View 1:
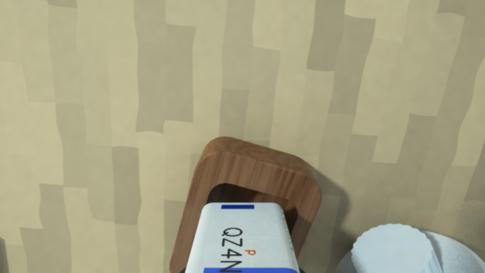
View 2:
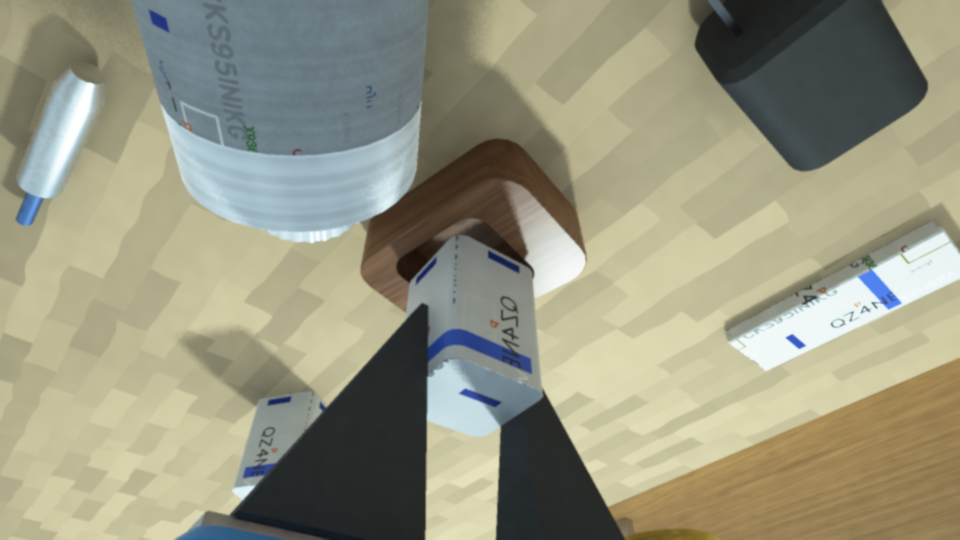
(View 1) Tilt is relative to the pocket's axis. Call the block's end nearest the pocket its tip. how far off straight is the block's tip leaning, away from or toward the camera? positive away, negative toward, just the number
+2°
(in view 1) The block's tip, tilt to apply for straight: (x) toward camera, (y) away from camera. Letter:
x
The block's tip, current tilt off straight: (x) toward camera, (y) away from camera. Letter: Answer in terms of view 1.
y
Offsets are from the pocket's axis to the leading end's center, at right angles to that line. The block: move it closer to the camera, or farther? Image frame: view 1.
Closer
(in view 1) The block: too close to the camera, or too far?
Too far
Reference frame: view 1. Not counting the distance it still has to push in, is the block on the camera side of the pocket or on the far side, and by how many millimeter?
On the far side, 0.8 mm.
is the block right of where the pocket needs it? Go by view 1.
no
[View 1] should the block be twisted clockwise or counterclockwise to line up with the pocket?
clockwise
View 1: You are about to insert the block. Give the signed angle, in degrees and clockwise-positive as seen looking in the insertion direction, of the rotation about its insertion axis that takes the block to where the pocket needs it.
+17°
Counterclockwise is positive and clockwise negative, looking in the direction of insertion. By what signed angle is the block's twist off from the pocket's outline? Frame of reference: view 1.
+17°
